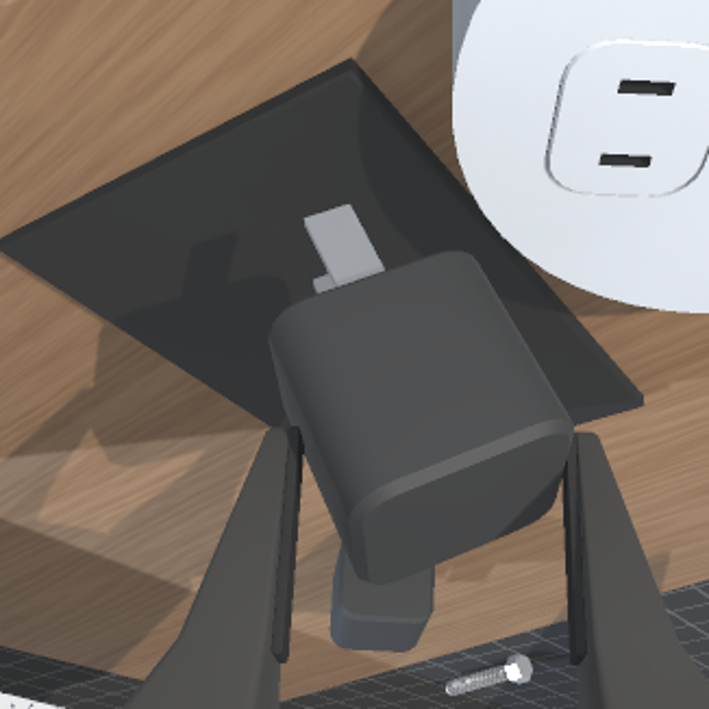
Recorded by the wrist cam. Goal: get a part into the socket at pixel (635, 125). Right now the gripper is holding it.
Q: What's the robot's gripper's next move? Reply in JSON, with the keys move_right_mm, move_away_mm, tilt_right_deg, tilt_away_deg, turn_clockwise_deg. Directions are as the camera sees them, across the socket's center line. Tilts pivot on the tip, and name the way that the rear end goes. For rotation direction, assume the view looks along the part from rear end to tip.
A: {"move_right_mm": 40.7, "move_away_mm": -10.3, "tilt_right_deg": -25, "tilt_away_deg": -2, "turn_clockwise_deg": 2}
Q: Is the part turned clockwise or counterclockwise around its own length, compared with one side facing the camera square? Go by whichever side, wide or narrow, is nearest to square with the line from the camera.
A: Clockwise
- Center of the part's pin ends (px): (330, 244)
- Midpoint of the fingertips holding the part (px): (433, 436)
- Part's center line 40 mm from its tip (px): (454, 490)
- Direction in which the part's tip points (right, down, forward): [-0.42, -0.78, 0.46]
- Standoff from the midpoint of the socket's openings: 10.2 mm
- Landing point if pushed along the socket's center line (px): (334, 188)
